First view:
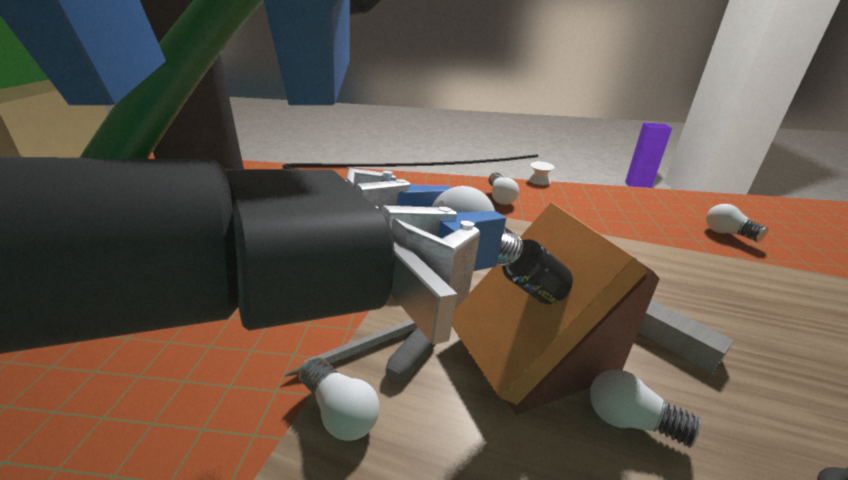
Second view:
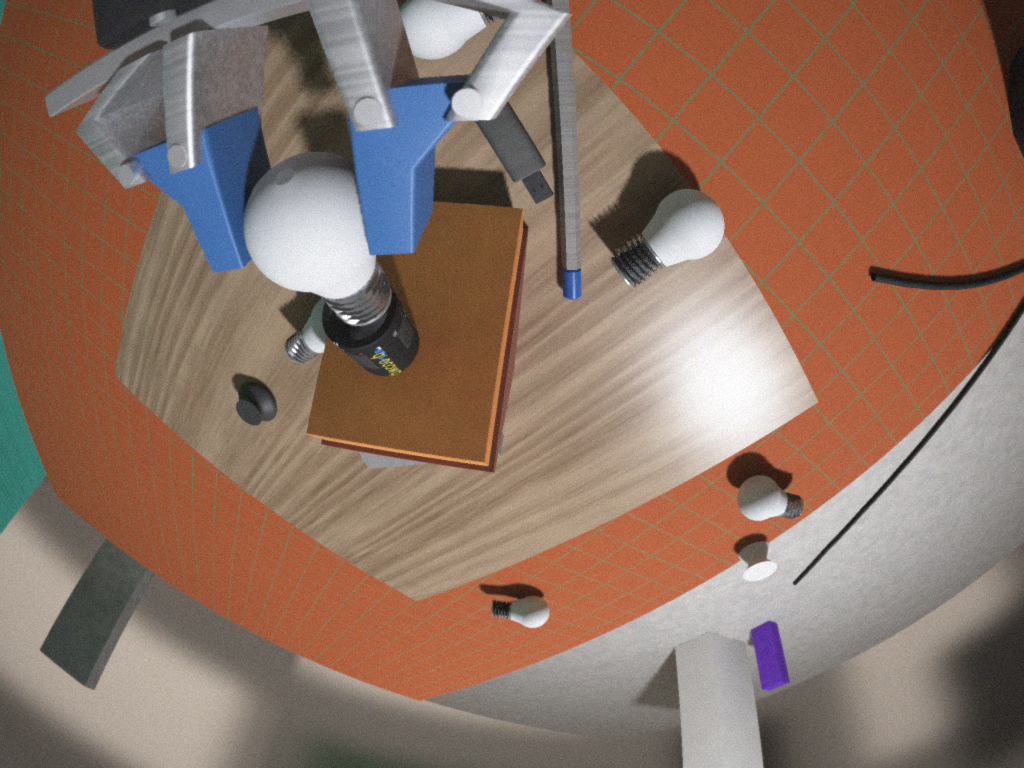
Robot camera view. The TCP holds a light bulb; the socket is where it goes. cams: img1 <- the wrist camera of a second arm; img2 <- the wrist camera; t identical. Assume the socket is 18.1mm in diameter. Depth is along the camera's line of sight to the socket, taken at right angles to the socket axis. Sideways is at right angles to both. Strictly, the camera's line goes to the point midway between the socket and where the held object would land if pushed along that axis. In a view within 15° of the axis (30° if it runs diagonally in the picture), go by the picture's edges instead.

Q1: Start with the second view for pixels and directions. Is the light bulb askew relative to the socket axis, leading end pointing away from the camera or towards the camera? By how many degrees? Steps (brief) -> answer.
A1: Leading end at (363, 299)
30 mm back along its center line: (322, 236)
If it were straight, that would be at (320, 242)
The difference has a component of 4.1 px away from the camera
At about 3.42 px/mm, that's 4.1 / 3.42 = 1.2 mm
Its rear end leans asin(1.2 / 30) = 2° that way, so its leading end points towards the camera
Answer: 2° towards

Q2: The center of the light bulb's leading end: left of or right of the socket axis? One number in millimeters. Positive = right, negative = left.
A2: 3.0

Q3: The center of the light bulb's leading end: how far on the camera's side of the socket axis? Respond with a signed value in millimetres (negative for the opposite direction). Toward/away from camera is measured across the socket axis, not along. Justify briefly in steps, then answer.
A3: The second view: leading end at (363, 299), socket at (358, 310)
The first view: leading end at (508, 250), socket at (522, 260)
Let g be the gap along the axis, d the offset away from the second view's camera, and s the offset to the right in the second view
s ≈ 3.0 mm
In the second view it looks 1.4 mm out along the axis: 0.51 g + 0.86 d - 0.02 s = 1.4
In the first view it looks 7.9 mm out along the axis: 0.65 g - 0.55 d + 0.53 s = 7.9
Solving: g = 7.4 mm, d = -2.7 mm
Answer: 2.7
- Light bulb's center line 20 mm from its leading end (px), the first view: (483, 233)
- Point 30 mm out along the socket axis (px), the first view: (487, 232)
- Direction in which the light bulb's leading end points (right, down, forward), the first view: [0.70, 0.40, 0.59]
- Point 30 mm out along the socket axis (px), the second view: (316, 260)
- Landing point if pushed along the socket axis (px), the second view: (371, 309)
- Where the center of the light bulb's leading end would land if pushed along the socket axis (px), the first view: (516, 256)
